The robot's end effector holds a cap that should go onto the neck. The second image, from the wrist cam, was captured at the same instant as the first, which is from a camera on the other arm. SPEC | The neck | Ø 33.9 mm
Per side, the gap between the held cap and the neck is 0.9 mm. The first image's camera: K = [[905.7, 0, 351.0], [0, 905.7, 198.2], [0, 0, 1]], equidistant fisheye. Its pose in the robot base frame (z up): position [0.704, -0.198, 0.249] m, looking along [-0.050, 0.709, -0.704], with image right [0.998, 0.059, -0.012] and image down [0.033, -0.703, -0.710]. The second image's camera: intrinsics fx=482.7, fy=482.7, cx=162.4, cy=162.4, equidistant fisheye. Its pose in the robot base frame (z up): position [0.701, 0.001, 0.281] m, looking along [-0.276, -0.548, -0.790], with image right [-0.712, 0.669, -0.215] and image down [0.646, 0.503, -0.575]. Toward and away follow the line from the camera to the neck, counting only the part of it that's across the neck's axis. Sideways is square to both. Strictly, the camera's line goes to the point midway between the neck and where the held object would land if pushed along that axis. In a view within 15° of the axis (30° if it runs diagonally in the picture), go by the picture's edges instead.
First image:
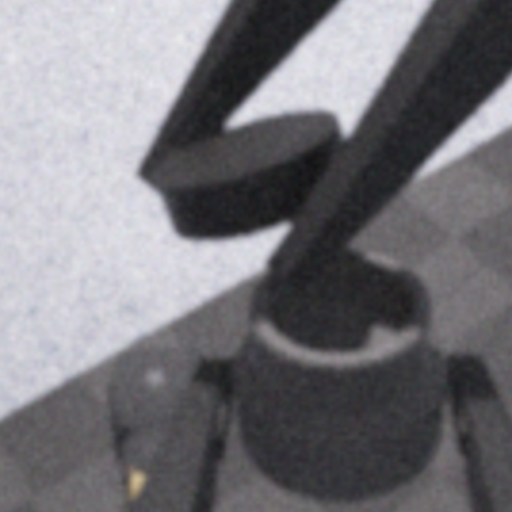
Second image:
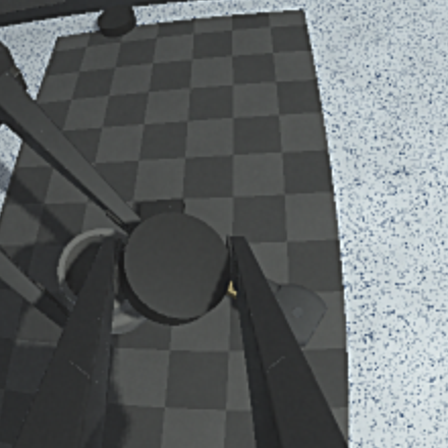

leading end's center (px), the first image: (263, 198)
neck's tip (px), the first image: (339, 301)
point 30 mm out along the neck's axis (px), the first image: (338, 161)
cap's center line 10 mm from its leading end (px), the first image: (247, 152)
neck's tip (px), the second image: (98, 268)
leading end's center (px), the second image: (170, 273)
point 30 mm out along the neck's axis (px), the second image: (79, 243)
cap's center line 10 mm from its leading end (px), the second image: (178, 264)
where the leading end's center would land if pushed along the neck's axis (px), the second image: (171, 278)
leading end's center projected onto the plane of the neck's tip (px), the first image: (265, 225)
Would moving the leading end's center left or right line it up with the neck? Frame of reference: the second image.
left
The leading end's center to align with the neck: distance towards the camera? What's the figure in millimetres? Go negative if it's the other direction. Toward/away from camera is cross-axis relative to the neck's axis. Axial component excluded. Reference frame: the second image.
-17.2
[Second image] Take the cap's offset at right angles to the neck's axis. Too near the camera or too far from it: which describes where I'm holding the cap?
Too near the camera.
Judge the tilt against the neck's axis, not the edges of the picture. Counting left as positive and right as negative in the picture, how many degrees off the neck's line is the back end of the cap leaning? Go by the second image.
-19°
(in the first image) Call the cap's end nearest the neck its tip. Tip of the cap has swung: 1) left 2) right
2
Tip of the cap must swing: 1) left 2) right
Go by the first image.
1
